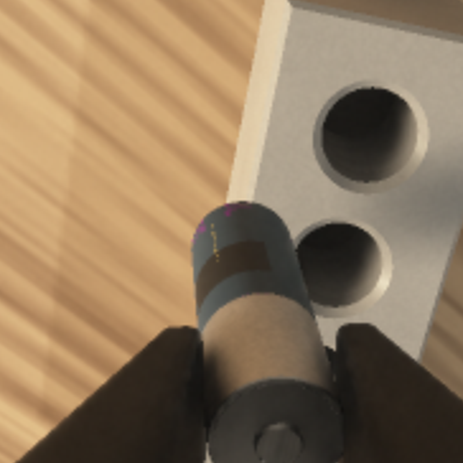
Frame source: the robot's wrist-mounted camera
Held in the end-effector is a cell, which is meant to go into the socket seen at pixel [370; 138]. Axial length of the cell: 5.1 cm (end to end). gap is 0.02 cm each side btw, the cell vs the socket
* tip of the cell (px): (241, 248)
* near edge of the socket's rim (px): (362, 90)
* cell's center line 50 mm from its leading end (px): (278, 439)
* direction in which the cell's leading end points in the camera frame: [-0.11, -0.48, 0.87]
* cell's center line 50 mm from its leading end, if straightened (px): (248, 434)
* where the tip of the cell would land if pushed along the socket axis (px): (240, 212)

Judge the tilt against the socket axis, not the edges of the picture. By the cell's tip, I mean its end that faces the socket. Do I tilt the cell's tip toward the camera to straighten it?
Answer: No.

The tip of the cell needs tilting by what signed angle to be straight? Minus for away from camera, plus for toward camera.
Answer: -2°

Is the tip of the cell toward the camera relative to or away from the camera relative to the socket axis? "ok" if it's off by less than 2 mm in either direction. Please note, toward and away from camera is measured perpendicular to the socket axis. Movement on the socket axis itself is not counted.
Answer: away

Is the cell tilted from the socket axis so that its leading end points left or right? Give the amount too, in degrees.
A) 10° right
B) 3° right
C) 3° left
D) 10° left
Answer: C

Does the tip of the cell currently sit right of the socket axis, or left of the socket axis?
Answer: left

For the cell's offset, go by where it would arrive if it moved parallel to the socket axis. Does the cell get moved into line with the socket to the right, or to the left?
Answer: right
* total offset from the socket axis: 22.8 mm
